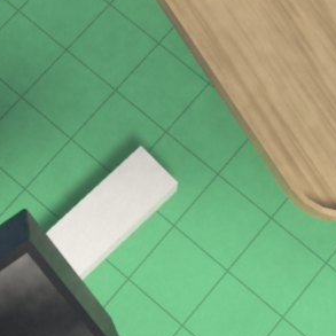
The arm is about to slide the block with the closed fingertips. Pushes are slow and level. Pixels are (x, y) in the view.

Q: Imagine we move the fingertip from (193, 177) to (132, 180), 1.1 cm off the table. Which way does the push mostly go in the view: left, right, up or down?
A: left

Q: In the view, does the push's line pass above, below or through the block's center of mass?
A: Above it

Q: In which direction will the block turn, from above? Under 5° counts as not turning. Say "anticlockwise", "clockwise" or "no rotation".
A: anticlockwise
